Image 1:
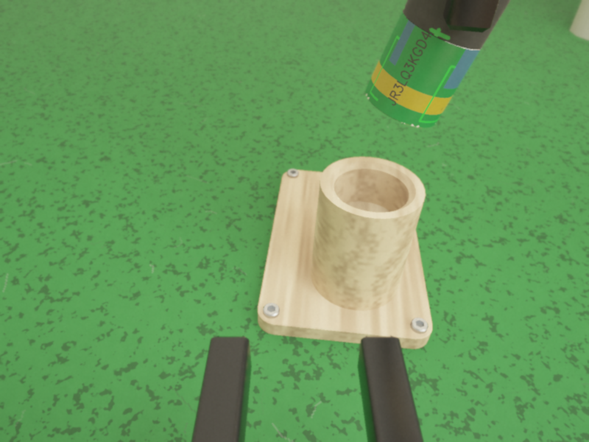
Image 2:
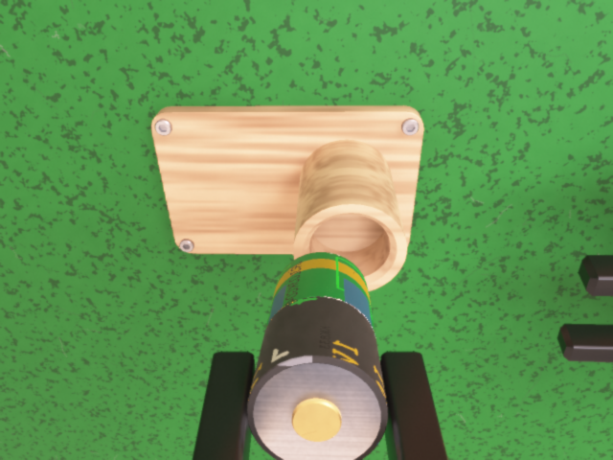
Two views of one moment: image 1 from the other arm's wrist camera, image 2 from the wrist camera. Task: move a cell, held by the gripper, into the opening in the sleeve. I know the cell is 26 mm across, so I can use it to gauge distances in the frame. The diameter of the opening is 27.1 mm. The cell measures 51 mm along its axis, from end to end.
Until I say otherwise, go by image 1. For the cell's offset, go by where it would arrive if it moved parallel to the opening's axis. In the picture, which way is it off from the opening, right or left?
right
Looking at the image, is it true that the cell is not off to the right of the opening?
No
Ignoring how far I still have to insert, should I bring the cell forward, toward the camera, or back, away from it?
I should bring it forward.
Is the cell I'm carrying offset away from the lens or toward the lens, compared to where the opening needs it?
It's offset away from the lens.
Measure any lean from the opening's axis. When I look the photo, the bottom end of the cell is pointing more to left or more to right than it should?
left
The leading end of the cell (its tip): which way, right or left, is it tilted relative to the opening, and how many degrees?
Left, 16°
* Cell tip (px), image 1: [400, 106]
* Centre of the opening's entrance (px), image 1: [372, 185]
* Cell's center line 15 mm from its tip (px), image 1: [422, 65]
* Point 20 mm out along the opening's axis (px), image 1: [381, 135]
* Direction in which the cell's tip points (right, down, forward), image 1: [-0.32, 0.71, 0.62]
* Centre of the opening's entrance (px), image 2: [349, 252]
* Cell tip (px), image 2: [321, 294]
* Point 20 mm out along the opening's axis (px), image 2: [352, 293]
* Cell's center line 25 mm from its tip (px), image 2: [319, 343]
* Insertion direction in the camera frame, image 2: [0.04, -0.57, 0.82]
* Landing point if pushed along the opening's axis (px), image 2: [322, 238]
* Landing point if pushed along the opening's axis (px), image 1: [386, 172]
